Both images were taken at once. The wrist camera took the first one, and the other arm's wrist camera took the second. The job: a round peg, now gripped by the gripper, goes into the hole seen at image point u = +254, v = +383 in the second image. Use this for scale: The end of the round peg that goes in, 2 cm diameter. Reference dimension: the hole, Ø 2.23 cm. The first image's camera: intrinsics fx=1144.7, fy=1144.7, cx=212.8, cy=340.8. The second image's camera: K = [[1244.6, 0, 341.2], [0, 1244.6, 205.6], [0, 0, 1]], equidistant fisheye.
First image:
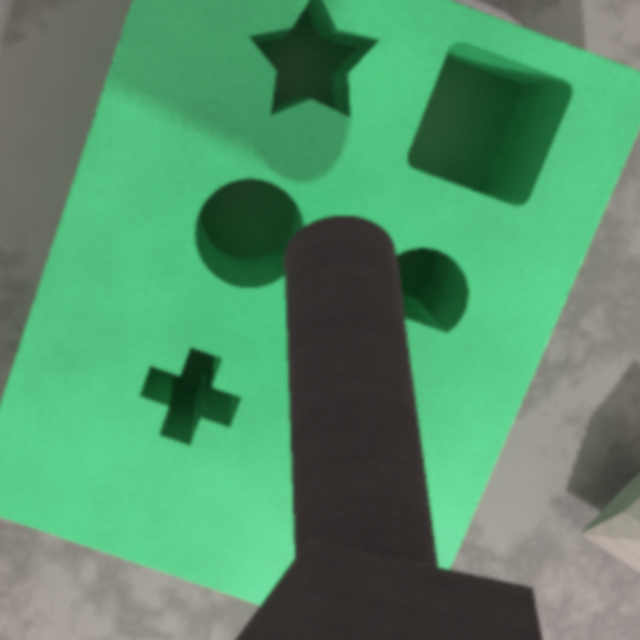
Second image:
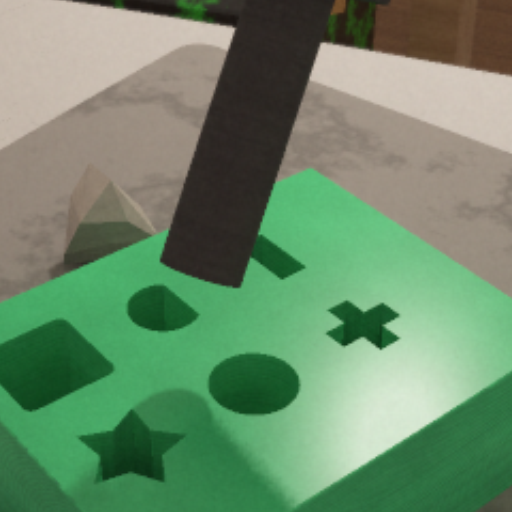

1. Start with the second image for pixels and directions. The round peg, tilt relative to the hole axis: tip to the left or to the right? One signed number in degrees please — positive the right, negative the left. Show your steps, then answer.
Tip at [200, 273]
50 mm back along its center line: [266, 69]
If it were straight, that would be at [198, 84]
The difference has a component of 68.3 px to the right
At about 4.51 px/mm, that's 68.3 / 4.51 = 15.1 mm
Its rear end leans asin(15.1 / 50) = 18° that way, so its tip points to the left
Final answer: -18

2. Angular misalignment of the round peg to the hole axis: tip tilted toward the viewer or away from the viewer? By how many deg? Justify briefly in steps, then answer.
If it were straight, the round peg would be seen about 53° from end-on
It's seen about 82° from end-on
Its rear end leans 82 - 53 = 29° away from the viewer, so its tip points toward the viewer
Final answer: 29° toward

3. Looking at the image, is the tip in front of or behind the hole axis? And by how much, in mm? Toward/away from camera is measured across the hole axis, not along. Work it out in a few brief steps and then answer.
Tip at [200, 273], hole at [254, 383]
Gap along the axis ≈ 26.2 mm
Pushed straight in, it lands at [201, 357]
Its miss has a component of 25.4 px away from the viewer
Scale that way ≈ 2.72 px/mm
Offset = 25.4 / 2.72 = 9.3 mm
Final answer: 9.3 mm behind
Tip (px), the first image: [339, 257]
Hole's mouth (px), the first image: [249, 233]
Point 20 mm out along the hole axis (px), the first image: [251, 247]
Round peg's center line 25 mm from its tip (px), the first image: [348, 360]
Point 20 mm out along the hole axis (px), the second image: [255, 319]
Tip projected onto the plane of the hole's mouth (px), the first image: [328, 239]

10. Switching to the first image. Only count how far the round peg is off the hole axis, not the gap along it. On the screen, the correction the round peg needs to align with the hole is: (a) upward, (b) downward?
(a) upward

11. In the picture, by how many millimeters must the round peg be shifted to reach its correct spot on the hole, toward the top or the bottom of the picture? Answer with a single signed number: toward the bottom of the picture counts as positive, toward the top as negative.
-1.1 mm
